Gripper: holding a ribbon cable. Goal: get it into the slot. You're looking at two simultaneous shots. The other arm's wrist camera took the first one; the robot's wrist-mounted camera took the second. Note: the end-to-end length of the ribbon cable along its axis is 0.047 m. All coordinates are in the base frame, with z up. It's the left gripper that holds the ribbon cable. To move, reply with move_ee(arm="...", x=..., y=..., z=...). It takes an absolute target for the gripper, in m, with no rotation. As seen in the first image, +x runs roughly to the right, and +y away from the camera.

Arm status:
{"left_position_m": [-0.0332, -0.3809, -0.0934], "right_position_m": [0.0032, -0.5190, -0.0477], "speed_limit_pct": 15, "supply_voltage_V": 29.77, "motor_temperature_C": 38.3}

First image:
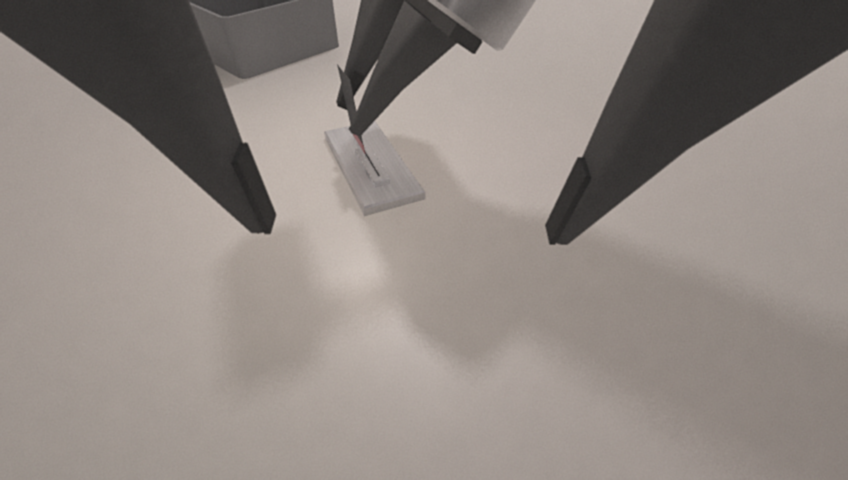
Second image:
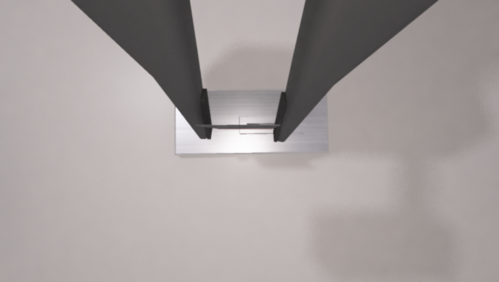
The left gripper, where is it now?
[-0.0332, -0.3809, -0.0934]
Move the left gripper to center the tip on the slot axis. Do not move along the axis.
move_ee(arm="left", x=-0.0254, y=-0.3933, z=-0.0934)
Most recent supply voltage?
29.77 V
